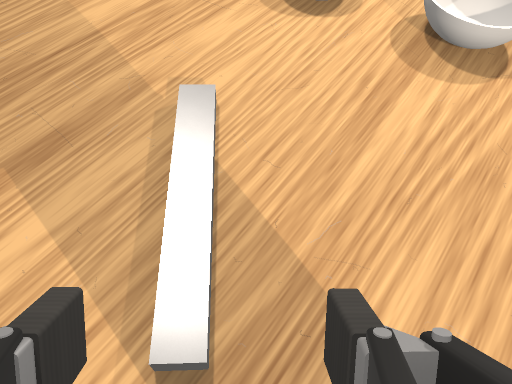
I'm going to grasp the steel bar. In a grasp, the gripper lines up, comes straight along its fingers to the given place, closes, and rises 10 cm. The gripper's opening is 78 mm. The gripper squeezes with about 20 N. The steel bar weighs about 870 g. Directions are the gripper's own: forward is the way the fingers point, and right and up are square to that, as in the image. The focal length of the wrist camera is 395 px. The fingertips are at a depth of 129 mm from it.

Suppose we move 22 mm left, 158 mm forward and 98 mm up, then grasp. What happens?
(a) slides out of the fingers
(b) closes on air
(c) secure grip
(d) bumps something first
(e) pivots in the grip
b
